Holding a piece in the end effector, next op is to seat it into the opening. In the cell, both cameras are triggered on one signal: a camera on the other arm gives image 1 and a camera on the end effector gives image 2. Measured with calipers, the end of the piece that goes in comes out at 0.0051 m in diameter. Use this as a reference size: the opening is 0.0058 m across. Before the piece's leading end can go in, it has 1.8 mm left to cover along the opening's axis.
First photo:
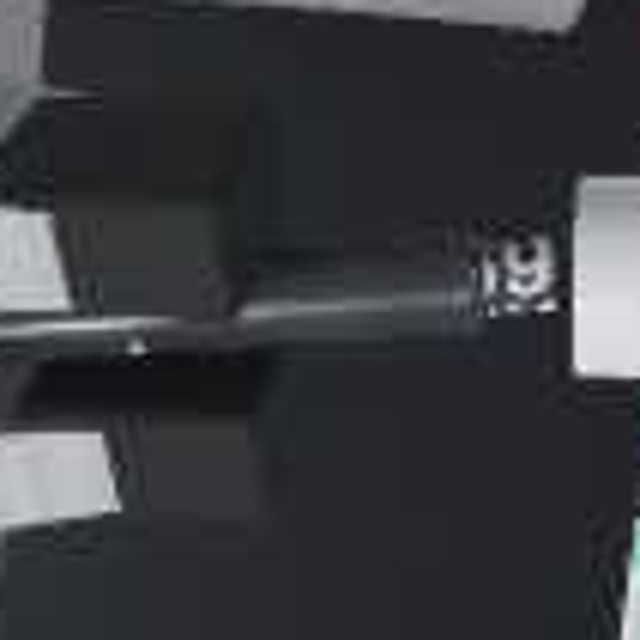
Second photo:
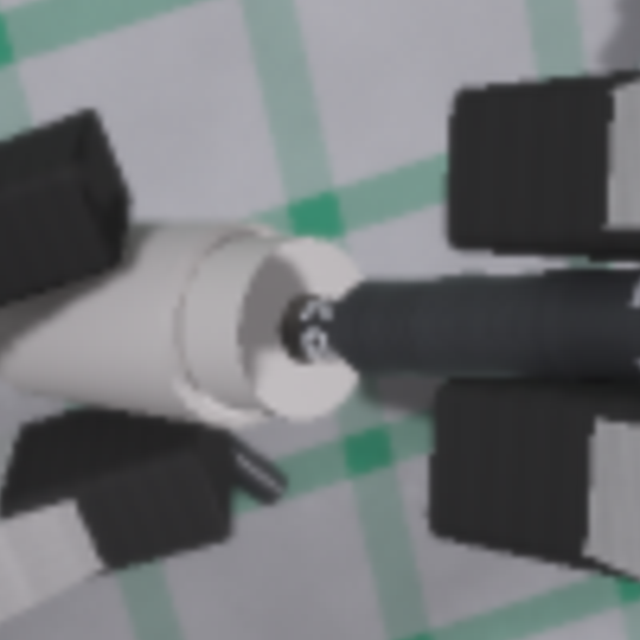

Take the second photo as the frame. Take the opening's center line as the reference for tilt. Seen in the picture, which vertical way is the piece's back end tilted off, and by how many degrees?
Up, 3°

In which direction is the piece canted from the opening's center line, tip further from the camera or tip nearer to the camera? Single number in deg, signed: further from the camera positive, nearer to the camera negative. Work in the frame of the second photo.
5

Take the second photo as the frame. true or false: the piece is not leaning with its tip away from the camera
false
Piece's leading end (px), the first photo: (554, 275)
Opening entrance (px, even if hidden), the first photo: (580, 275)
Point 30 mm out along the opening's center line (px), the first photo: (189, 266)
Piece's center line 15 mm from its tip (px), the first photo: (354, 290)
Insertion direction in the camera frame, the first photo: [0.98, 0.02, -0.21]
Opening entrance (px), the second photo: (306, 328)
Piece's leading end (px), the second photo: (323, 329)
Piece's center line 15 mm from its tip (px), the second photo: (466, 327)
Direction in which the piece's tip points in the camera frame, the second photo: [-0.46, 0.01, 0.89]
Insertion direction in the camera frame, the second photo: [-0.53, -0.06, 0.85]
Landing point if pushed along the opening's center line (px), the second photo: (306, 328)
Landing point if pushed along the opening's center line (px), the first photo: (580, 275)
